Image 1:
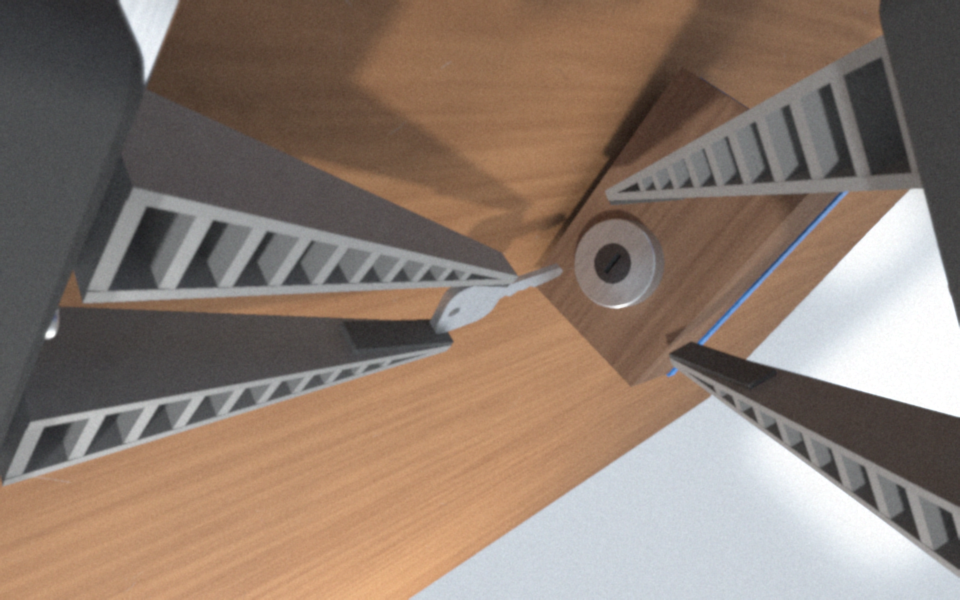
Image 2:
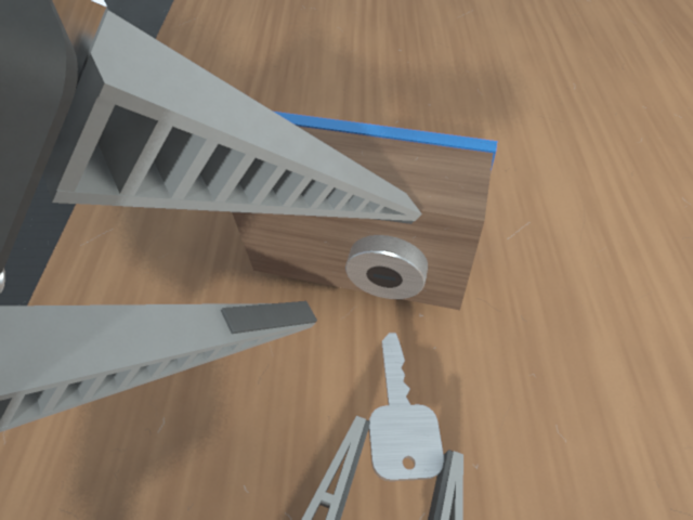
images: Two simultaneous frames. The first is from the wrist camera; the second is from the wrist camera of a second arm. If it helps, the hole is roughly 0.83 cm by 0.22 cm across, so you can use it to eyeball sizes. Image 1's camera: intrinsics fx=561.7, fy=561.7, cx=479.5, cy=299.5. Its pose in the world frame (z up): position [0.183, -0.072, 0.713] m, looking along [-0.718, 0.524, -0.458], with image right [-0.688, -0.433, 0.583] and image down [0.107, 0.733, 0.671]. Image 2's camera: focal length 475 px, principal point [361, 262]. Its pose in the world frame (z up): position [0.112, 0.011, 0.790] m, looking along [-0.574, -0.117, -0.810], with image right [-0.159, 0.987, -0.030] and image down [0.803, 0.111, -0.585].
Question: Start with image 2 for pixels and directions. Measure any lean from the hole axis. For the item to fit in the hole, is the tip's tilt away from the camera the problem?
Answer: Yes
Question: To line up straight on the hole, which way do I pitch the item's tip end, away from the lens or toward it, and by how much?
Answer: Toward the lens, 2°
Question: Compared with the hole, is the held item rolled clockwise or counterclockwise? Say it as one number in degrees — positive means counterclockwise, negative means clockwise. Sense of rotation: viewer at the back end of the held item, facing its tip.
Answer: -8
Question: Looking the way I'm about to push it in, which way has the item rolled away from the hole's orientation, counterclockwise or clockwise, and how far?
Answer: Clockwise, 8°.
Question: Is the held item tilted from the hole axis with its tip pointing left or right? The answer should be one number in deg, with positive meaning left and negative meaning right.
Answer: 18
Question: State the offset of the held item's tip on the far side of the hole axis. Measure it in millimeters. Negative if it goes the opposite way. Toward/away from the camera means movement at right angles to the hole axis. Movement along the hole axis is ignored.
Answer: 4
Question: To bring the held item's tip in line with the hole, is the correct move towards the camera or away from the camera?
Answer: towards
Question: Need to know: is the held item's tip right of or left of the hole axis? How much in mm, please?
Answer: right, 8 mm
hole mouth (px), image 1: [612, 263]
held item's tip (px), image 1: [559, 271]
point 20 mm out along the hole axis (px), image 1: [582, 263]
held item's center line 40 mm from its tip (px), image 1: [461, 304]
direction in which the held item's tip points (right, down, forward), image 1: [0.77, -0.27, 0.57]
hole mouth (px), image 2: [384, 277]
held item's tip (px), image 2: [392, 334]
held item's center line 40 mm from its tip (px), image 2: [406, 451]
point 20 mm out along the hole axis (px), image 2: [372, 323]
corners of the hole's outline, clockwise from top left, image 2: [373, 273], [395, 277], [395, 280], [373, 276]
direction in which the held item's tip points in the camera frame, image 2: [-0.07, -0.81, 0.58]
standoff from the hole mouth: 20 mm
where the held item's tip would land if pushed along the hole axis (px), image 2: [402, 287]
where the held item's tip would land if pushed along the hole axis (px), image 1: [590, 270]
